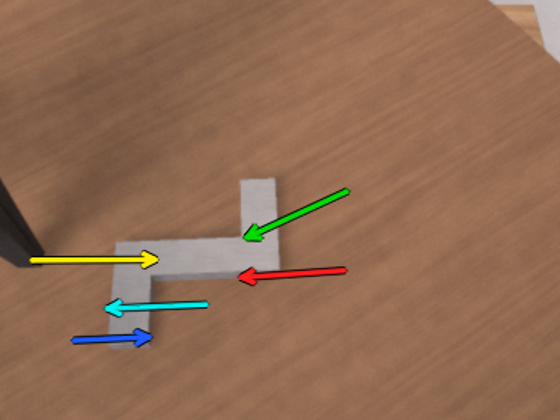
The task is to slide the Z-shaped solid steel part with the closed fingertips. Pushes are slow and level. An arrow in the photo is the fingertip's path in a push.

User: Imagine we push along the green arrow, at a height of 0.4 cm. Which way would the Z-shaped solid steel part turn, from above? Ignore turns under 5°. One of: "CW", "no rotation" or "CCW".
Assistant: no rotation
